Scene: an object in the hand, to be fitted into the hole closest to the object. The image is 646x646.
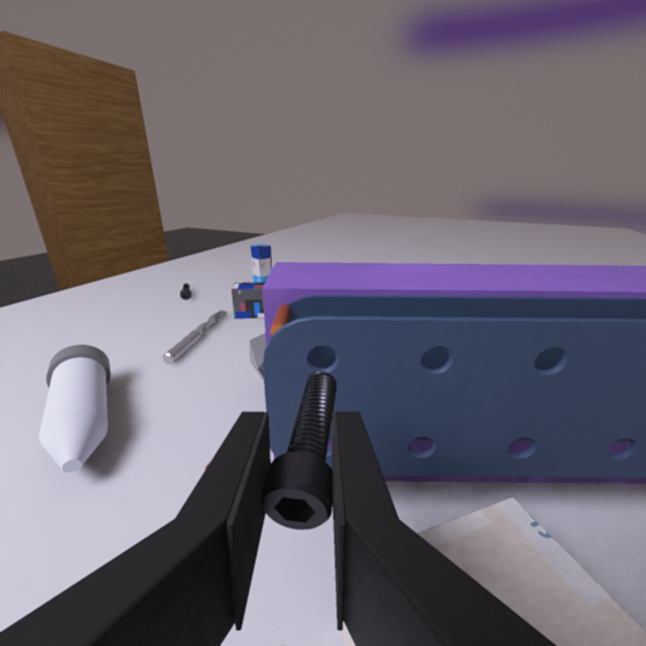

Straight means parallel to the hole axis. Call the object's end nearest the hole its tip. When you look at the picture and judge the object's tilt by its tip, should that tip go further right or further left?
The tip should go further left.
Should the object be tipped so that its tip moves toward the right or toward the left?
Its tip should move toward the left.
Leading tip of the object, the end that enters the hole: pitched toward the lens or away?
Toward the lens
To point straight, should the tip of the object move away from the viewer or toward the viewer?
away
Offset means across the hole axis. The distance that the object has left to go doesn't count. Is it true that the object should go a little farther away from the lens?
Yes
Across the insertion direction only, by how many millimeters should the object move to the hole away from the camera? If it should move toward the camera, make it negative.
+5 mm
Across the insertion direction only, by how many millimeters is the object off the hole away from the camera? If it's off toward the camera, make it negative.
-5 mm
